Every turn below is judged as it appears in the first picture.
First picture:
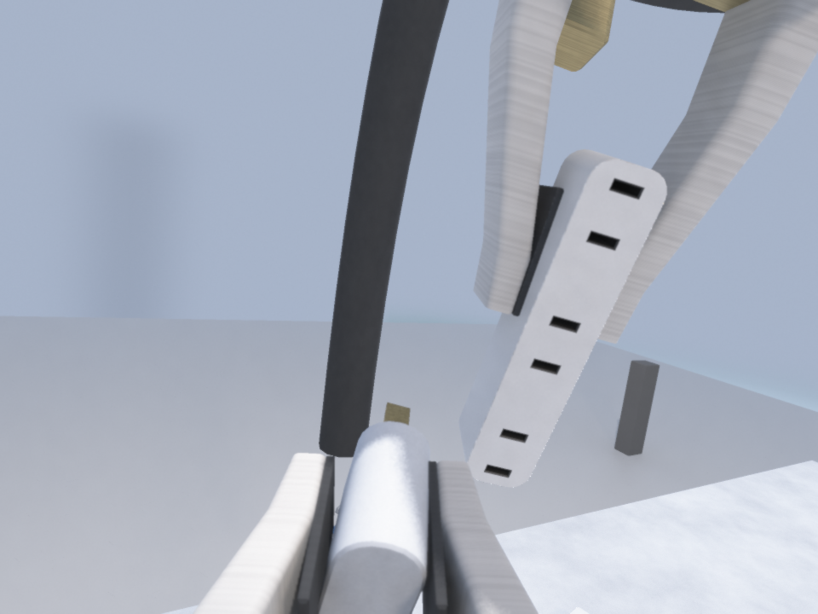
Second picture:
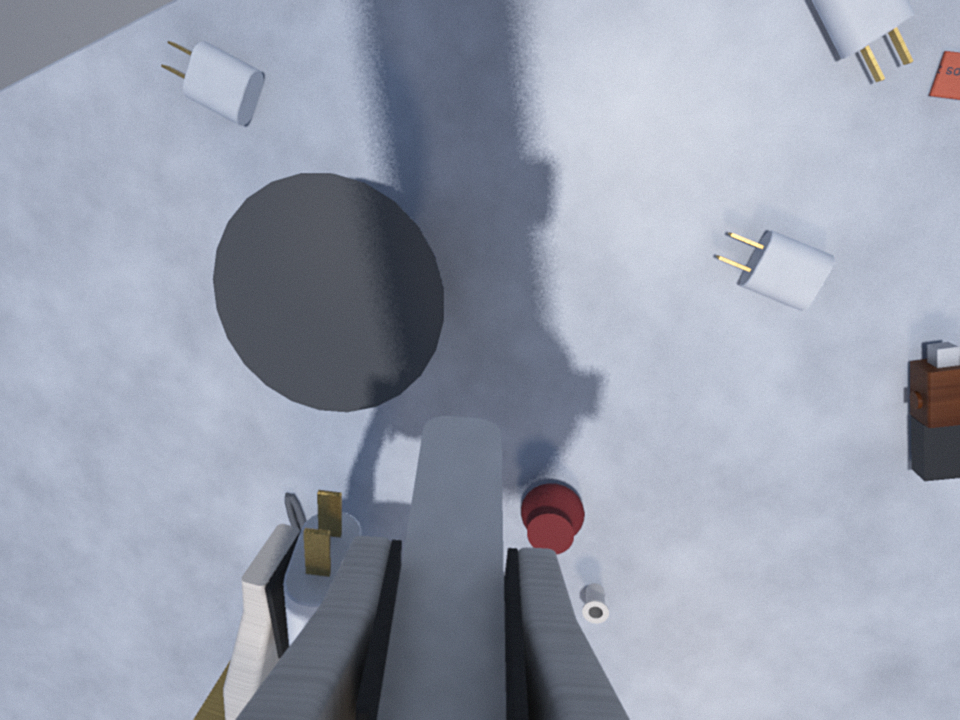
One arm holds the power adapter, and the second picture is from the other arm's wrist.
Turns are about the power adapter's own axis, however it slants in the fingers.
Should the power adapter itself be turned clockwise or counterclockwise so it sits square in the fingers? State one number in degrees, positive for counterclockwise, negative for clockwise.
12
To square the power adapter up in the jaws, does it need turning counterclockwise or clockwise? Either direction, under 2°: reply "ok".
counterclockwise
